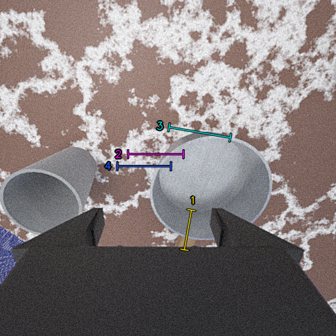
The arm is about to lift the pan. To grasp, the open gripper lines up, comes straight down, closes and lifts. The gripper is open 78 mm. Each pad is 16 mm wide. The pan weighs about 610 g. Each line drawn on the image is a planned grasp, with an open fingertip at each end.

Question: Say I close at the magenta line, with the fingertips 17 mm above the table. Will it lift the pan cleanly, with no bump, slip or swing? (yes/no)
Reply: no
